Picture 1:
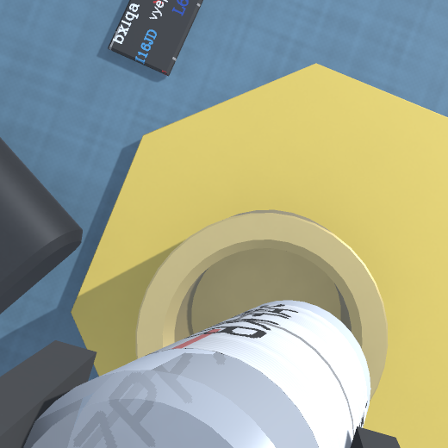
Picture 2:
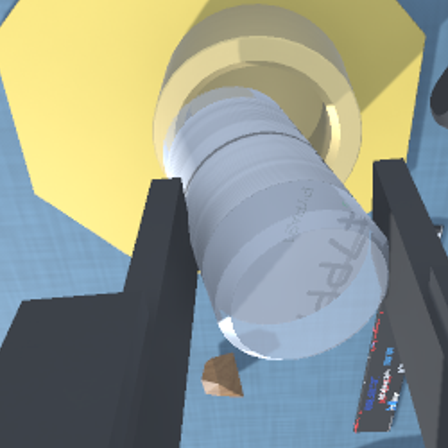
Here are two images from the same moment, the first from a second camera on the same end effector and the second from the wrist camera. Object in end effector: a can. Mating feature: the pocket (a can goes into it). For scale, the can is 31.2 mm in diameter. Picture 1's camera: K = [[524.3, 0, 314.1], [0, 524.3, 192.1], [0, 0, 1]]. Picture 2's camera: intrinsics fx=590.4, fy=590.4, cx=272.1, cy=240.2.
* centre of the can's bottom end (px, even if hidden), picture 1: (291, 380)
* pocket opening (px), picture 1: (263, 339)
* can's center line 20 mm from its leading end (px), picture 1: (260, 414)
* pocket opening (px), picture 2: (257, 141)
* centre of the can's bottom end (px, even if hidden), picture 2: (227, 147)
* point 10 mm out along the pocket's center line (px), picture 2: (258, 161)
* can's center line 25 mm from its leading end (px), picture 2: (256, 199)
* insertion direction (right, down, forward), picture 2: [-0.04, -0.60, 0.80]
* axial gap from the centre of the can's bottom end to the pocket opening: 8.7 mm
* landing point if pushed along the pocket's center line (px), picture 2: (228, 130)
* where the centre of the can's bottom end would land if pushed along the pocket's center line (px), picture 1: (290, 365)

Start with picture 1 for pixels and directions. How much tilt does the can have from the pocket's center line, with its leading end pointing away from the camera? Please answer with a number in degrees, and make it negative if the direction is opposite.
4

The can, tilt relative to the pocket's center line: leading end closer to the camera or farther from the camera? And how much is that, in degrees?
4° farther

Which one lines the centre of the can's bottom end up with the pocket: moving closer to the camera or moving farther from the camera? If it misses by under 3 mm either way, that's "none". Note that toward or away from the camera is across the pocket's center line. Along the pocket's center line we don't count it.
closer

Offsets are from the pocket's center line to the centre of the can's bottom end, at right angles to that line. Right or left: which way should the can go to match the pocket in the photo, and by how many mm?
Left, 5.9 mm

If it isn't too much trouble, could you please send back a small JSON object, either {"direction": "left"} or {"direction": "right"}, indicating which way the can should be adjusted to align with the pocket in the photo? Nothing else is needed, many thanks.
{"direction": "left"}
